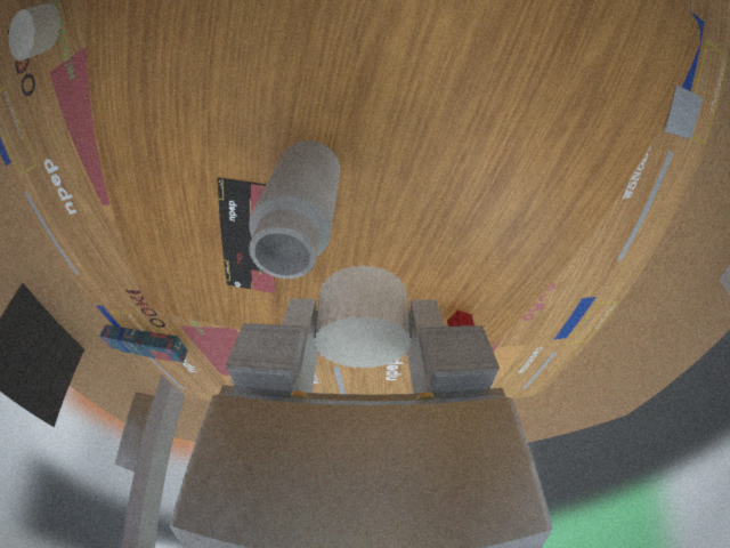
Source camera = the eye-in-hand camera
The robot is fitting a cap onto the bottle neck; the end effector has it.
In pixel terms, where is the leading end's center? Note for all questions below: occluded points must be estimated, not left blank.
(363, 296)
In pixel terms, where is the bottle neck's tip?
(282, 255)
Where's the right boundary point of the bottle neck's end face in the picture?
(314, 260)
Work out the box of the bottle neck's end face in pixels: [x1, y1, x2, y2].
[250, 229, 314, 278]
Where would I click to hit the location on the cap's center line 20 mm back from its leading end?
(362, 336)
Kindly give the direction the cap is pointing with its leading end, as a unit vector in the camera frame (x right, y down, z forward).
[0.00, -0.72, 0.70]
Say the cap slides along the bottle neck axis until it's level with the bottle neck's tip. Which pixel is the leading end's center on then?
(363, 280)
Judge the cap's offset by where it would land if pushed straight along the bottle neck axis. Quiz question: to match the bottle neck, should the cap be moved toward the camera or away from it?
Toward it
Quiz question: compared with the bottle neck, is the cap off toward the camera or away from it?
Away from it
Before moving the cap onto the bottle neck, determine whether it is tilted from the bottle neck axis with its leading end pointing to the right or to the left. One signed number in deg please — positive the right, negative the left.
0
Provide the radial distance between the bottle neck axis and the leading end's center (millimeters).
37.7 mm
